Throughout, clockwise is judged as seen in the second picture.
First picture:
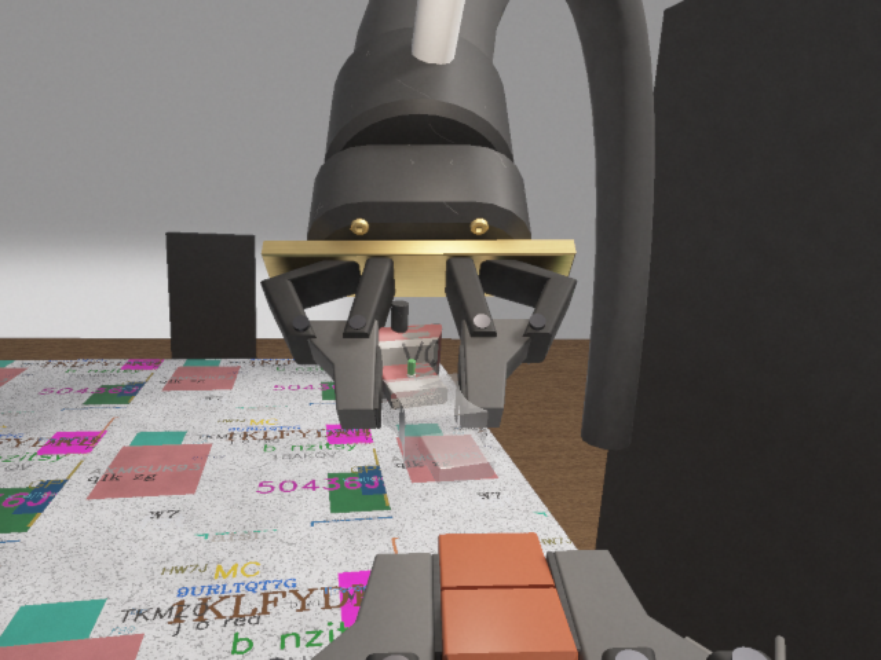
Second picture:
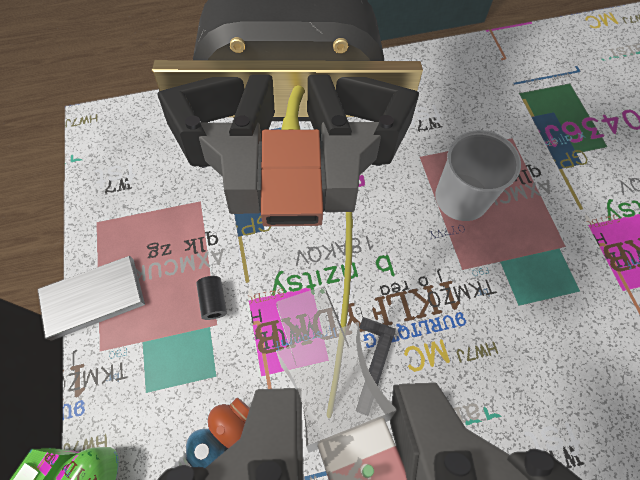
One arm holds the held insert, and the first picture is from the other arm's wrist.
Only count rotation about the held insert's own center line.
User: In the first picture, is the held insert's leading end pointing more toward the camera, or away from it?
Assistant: Toward
